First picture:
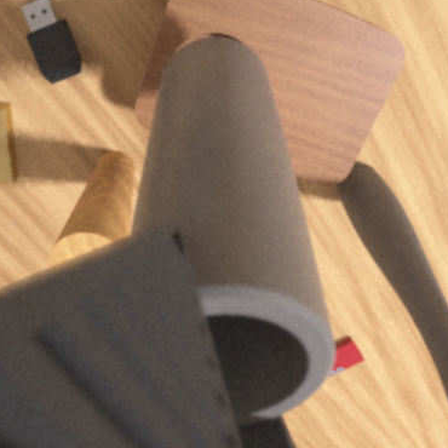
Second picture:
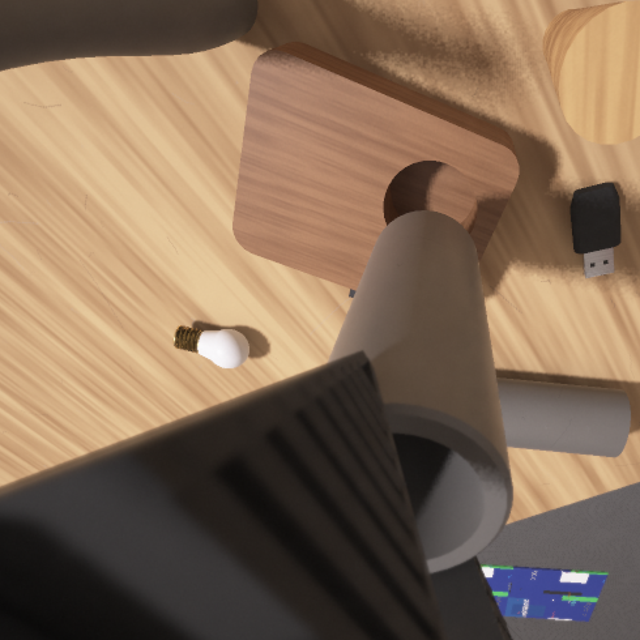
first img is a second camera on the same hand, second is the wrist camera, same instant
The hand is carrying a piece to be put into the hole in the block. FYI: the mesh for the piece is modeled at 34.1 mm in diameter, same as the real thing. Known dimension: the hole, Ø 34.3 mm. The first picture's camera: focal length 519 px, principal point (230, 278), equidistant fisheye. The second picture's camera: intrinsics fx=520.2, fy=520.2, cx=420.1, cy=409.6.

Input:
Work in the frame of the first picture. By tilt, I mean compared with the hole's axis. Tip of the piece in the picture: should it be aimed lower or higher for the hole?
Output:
lower
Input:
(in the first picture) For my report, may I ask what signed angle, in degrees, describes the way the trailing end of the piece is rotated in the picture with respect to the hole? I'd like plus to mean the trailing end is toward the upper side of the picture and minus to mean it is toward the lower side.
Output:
-6°
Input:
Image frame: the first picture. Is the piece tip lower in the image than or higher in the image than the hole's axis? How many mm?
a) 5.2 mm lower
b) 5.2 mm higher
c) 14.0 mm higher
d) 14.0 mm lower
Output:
b
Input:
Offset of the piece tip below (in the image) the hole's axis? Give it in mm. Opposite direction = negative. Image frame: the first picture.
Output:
-5.2
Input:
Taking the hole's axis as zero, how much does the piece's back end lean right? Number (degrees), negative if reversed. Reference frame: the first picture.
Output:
-1
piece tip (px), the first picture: (214, 87)
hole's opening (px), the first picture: (212, 75)
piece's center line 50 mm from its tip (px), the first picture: (217, 168)
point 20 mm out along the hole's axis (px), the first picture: (214, 90)
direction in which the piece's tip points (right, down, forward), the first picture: [-0.04, -0.68, 0.73]
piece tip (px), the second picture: (424, 266)
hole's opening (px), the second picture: (430, 210)
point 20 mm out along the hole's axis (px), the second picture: (426, 231)
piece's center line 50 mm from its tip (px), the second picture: (416, 333)
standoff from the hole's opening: 35.2 mm
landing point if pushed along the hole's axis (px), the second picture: (430, 225)
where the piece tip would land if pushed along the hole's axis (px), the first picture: (211, 63)
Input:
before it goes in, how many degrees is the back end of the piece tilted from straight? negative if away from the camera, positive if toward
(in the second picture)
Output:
+7°
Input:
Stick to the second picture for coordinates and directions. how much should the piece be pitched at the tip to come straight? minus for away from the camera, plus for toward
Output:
+7°
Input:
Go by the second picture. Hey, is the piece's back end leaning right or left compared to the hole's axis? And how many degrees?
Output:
right, 1 degree
